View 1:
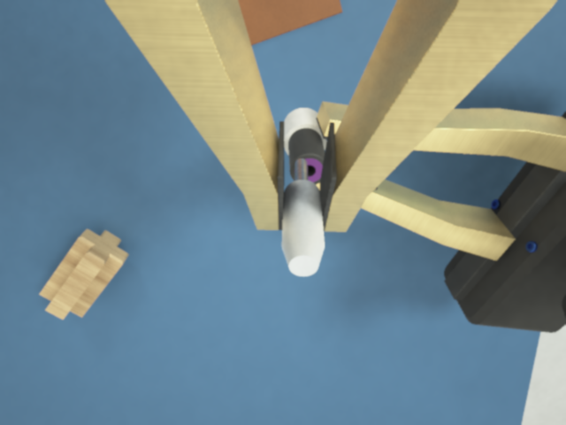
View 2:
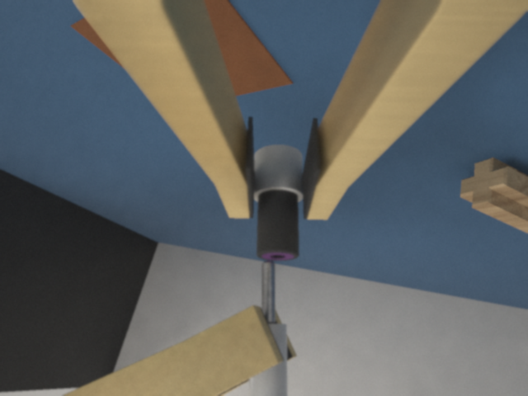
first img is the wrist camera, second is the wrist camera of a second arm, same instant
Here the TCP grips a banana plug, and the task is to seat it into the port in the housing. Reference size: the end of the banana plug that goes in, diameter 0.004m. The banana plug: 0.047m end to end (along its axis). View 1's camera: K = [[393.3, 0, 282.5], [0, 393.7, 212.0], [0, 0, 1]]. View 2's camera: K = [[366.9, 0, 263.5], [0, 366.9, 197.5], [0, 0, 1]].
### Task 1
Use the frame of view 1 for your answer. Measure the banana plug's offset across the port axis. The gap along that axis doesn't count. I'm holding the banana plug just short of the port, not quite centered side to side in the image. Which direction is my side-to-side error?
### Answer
Leftward.
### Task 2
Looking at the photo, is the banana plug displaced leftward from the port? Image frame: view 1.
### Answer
Yes
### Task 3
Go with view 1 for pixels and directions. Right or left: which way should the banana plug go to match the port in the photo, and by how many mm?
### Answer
Right, 2 mm
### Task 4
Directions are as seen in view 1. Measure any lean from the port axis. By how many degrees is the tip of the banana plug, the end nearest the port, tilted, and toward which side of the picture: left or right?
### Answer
2° to the right
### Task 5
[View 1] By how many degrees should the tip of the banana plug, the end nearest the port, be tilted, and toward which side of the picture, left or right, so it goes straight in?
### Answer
2° to the left
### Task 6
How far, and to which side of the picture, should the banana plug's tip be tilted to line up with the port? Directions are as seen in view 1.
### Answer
2° to the left
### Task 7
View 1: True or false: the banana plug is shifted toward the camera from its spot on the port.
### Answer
True
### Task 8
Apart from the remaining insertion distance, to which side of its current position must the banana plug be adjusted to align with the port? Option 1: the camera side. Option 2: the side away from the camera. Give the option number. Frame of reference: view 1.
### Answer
2
